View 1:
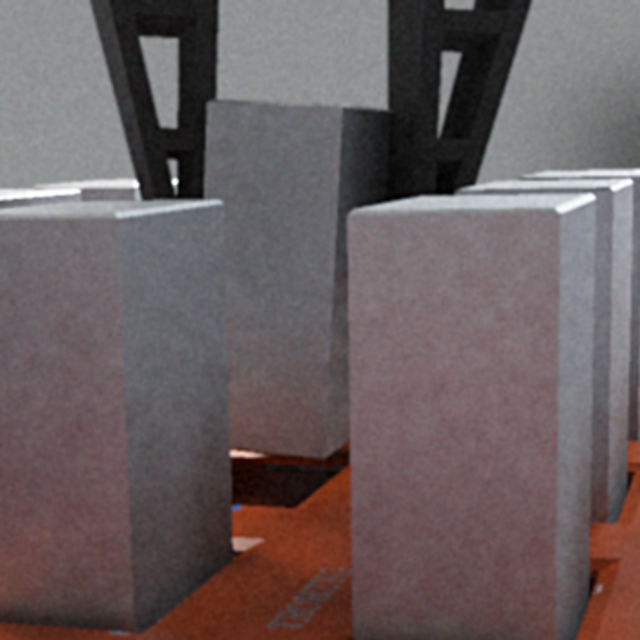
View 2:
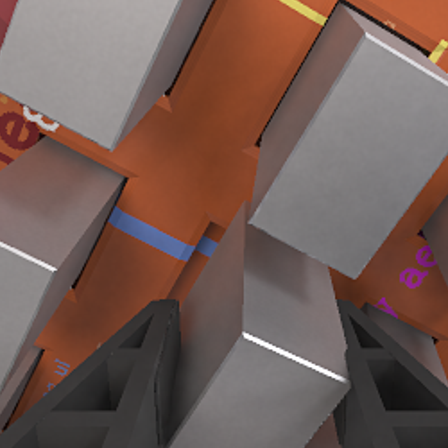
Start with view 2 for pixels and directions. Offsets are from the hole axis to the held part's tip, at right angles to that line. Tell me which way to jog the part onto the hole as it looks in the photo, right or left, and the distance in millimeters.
Left, 5.8 millimeters
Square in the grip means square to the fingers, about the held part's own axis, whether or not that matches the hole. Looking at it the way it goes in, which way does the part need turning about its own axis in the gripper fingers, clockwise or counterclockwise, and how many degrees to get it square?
29° counterclockwise
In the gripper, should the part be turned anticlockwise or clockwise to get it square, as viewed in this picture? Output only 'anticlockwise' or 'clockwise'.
anticlockwise
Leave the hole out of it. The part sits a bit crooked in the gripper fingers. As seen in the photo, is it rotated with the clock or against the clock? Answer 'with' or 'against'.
with
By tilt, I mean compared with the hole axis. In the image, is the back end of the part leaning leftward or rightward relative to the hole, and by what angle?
Rightward, 4°
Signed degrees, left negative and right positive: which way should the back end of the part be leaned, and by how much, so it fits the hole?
-4°
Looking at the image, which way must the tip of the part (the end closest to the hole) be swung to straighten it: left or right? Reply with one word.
right
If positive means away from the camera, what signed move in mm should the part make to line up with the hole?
+9.9 mm
